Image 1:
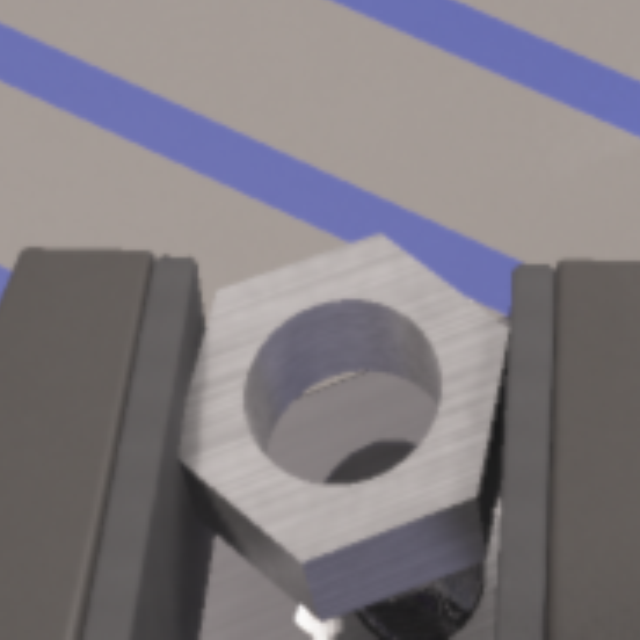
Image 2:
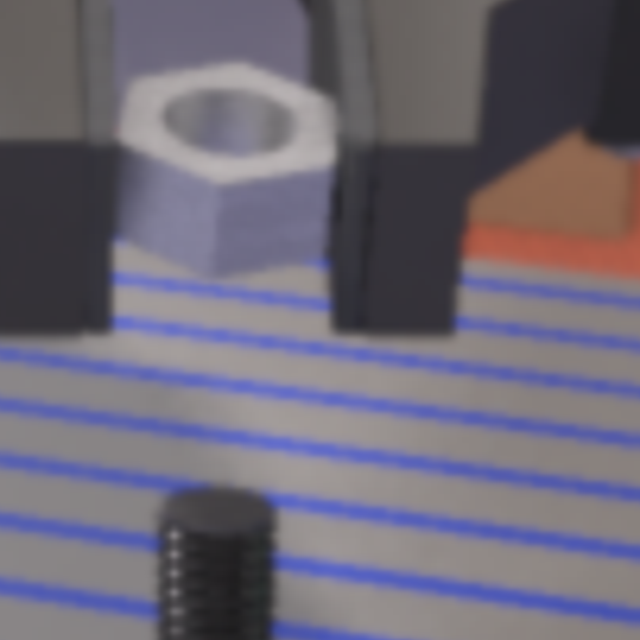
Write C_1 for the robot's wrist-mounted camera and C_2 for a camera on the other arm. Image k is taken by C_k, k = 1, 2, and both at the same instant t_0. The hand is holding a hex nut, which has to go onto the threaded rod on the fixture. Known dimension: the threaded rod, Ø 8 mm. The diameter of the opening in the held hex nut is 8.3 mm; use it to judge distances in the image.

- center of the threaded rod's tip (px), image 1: [388, 518]
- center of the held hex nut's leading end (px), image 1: [359, 459]
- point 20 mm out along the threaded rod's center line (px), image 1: [357, 454]
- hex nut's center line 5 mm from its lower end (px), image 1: [347, 409]
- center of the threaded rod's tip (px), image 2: [217, 505]
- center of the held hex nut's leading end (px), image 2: [222, 220]
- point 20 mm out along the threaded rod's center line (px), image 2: [222, 197]
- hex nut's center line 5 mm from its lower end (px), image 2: [228, 148]
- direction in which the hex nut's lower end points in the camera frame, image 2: [-0.09, 0.76, 0.64]
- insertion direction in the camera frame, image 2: [-0.03, 0.91, 0.42]
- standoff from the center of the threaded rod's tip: 19 mm
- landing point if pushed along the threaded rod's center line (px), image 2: [217, 505]
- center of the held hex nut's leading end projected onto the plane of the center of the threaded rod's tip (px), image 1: [388, 518]
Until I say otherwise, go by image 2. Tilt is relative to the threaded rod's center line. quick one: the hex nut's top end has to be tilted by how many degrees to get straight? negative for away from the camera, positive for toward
-14.9°
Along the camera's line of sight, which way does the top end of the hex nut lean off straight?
Toward the camera
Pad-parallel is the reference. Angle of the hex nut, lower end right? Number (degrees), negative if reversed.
-2.4
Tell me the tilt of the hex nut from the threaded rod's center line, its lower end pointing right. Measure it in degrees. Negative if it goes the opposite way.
-3.3
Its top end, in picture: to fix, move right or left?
left
